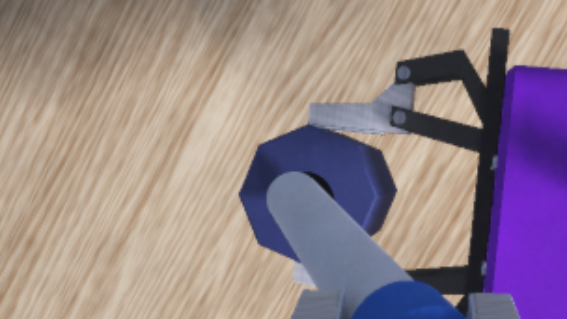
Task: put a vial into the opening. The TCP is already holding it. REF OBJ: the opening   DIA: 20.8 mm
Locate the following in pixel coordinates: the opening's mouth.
[304, 202]

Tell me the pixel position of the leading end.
[292, 196]

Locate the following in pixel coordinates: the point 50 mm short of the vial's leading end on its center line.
[329, 243]

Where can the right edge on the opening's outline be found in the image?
[334, 202]

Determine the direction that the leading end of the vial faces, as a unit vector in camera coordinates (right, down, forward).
[-0.34, -0.22, 0.91]

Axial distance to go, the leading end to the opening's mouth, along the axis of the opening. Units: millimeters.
Hard to tell from nearly end-on: about 1 to 25 mm. A look from the side would help.

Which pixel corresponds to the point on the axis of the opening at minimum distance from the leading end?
[295, 204]

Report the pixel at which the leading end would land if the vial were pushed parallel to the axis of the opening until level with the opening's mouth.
[301, 195]

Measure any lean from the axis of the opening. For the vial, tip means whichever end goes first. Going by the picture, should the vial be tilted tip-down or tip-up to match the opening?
tip-down

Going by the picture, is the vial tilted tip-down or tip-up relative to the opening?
tip-up

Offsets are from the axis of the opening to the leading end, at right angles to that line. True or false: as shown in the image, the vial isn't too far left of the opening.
False

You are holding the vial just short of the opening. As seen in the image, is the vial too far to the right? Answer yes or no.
No

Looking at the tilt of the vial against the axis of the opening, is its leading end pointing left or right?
left

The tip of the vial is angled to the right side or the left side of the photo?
It is angled to the left side.

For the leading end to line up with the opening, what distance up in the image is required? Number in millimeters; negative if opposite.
-2

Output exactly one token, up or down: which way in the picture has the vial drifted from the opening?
up
